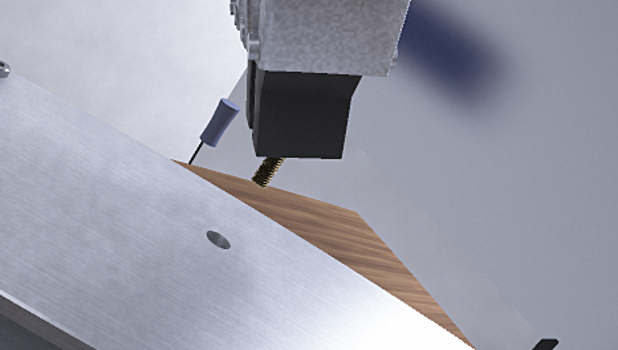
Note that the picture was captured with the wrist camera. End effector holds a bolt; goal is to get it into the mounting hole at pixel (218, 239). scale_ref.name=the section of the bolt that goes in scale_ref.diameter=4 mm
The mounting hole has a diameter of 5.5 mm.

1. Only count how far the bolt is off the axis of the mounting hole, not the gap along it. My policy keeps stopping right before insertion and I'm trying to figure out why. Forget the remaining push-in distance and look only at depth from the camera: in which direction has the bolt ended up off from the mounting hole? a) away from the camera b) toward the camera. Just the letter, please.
a

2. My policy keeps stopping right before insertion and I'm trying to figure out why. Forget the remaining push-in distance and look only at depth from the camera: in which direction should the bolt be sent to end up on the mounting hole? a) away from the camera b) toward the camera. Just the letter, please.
b

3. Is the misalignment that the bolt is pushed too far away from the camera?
Yes
